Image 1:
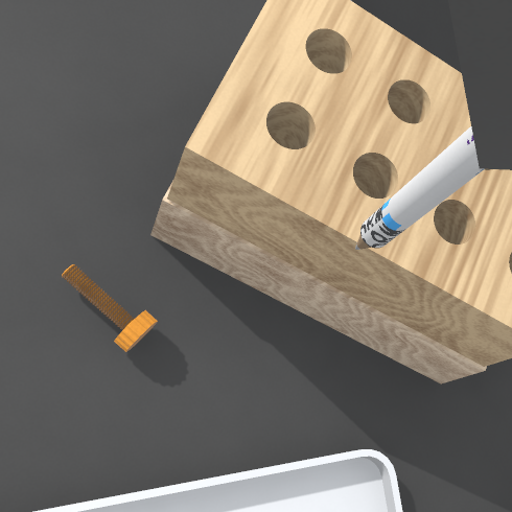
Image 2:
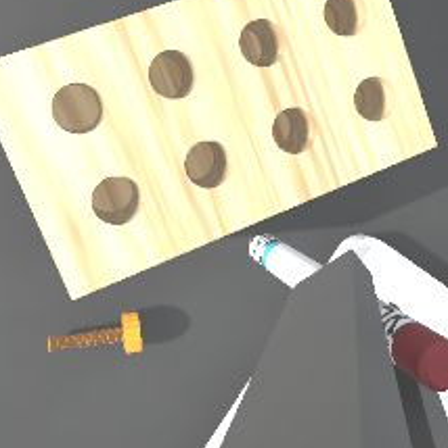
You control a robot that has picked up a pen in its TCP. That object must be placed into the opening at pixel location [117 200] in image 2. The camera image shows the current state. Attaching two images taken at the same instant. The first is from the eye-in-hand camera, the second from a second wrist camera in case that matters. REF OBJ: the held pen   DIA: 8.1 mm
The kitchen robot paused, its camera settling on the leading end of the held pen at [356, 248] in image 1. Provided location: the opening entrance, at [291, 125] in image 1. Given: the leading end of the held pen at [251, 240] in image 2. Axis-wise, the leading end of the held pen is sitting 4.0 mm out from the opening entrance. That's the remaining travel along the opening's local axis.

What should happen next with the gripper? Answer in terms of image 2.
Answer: Shift the pen 37 mm to the left and 13 mm toward the top of the picture. Then guide it straight in.
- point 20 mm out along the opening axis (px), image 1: [311, 92]
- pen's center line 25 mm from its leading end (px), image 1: [390, 220]
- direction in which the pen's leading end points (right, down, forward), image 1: [-0.41, 0.17, 0.90]
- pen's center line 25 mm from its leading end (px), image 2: [273, 254]
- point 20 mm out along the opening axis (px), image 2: [123, 208]
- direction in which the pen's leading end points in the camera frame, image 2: [-0.36, -0.09, 0.93]
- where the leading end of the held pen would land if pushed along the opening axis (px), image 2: [248, 238]
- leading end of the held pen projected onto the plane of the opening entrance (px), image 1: [352, 252]
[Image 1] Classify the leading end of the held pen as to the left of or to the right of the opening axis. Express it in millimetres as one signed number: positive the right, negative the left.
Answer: +19
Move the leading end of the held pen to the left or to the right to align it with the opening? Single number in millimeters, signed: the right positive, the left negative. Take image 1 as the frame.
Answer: -19
